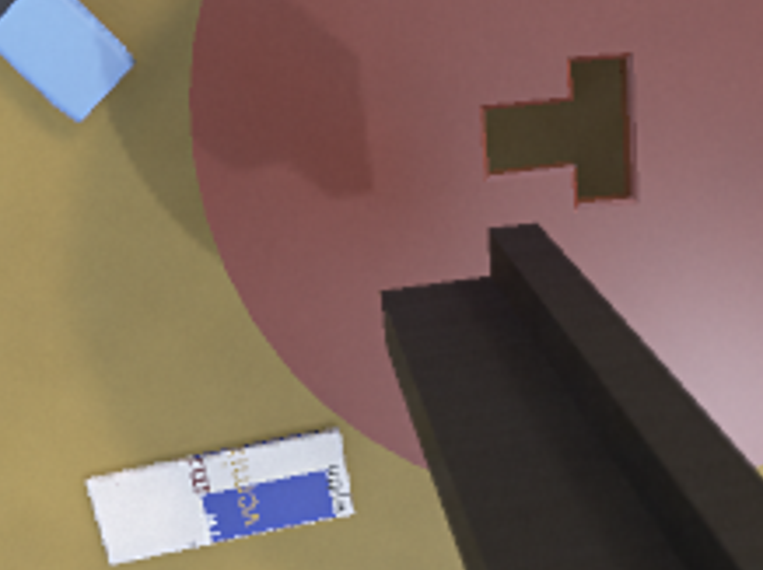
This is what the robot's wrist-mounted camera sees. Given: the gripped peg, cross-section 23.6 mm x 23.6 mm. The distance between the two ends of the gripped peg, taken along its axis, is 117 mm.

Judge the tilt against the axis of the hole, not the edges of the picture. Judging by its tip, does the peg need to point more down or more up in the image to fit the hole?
down

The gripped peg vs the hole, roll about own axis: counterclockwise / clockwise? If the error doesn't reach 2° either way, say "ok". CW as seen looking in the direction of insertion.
ok

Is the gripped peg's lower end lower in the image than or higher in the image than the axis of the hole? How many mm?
17.0 mm lower

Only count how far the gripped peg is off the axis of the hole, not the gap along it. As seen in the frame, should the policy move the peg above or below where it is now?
Above

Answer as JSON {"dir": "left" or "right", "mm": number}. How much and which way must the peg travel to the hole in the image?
{"dir": "right", "mm": 26.6}

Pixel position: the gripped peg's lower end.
(461, 306)

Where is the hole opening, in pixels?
(560, 136)

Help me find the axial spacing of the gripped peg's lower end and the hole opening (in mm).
43.3

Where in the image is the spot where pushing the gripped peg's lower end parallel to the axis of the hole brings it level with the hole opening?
(419, 240)

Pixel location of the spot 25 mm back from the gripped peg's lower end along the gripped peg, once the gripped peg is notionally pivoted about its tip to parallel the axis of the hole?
(495, 360)
